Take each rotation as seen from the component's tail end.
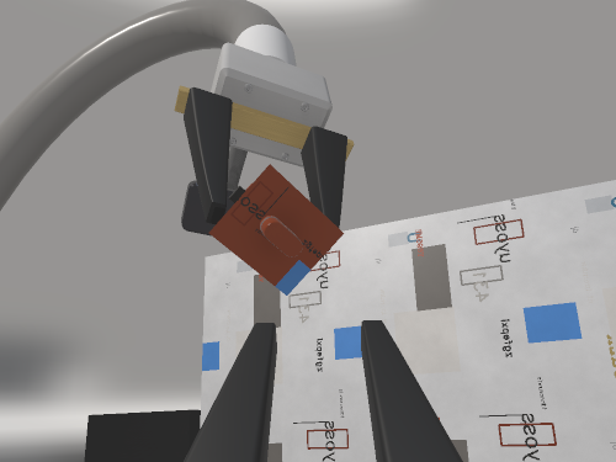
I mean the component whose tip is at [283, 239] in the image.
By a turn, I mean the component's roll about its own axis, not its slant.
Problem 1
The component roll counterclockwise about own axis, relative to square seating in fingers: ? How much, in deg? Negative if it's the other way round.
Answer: +27
